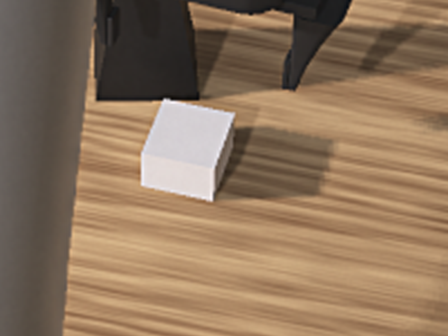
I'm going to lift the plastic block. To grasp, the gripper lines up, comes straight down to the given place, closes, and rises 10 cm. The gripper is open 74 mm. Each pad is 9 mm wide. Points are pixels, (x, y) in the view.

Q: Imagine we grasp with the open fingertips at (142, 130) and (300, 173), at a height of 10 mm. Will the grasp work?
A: Yes
